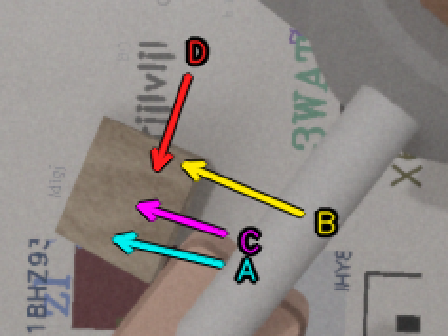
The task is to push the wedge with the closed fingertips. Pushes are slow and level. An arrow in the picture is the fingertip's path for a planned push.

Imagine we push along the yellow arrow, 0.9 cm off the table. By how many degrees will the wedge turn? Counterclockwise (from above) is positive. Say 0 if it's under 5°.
19
